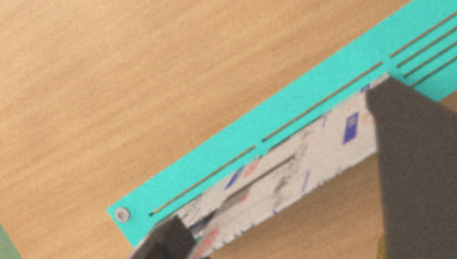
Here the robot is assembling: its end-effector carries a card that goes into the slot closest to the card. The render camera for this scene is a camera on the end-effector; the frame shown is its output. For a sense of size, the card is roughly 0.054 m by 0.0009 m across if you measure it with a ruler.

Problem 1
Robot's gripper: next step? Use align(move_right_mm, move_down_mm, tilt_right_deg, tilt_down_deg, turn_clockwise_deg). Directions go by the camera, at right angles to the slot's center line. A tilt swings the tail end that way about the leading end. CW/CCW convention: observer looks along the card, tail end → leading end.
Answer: align(0.1, -0.1, 0, 0, 0)
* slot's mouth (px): (320, 103)
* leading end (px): (310, 127)
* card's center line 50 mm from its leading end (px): (295, 166)
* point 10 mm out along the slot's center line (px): (318, 107)
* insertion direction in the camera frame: [0.23, -0.24, 0.94]
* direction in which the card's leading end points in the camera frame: [0.23, -0.23, 0.95]
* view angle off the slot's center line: 10.7 degrees
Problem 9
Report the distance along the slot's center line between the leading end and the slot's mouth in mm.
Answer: Unclear when looking along the axis: probably 25 to 55 mm. A side view would settle it.
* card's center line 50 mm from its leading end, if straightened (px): (295, 167)
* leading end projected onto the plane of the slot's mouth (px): (320, 103)
